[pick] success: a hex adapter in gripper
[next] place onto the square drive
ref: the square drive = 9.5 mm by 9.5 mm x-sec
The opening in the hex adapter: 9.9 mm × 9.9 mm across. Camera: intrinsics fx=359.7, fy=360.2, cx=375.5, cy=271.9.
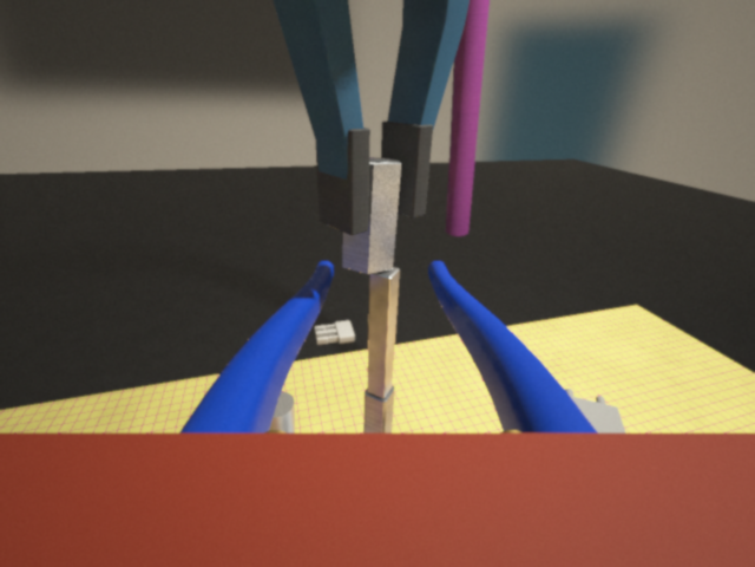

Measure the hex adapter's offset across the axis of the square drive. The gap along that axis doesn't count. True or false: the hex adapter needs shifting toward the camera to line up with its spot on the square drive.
True

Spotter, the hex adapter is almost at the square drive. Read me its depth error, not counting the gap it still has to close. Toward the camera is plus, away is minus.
-4 mm

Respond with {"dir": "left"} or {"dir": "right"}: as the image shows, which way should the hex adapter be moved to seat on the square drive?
{"dir": "right"}

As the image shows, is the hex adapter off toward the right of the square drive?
No

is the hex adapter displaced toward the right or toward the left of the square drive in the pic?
toward the left

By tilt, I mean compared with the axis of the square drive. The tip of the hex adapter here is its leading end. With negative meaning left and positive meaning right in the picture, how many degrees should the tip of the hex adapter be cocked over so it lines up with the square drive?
2°

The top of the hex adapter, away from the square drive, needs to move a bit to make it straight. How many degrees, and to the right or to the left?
2° to the left

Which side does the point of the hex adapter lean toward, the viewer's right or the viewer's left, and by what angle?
The viewer's left, 2°

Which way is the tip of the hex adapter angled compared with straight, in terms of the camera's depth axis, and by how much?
Toward the camera, 3°
